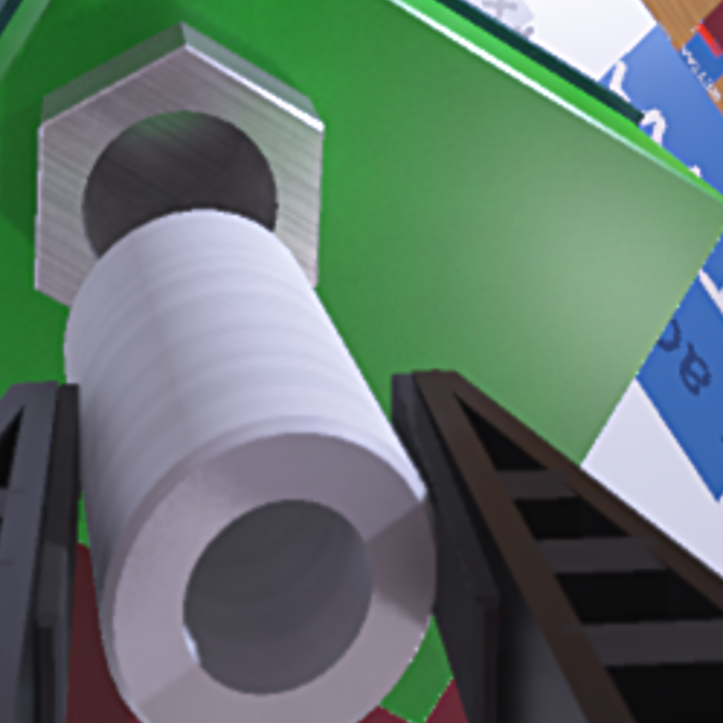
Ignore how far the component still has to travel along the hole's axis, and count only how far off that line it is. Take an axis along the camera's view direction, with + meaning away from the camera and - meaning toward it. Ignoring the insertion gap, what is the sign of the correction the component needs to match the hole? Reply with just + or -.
+

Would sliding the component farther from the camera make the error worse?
No

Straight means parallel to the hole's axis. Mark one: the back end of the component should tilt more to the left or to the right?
left

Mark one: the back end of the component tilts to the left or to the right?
right

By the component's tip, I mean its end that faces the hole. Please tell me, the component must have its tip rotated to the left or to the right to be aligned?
To the right.

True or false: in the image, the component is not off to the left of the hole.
False
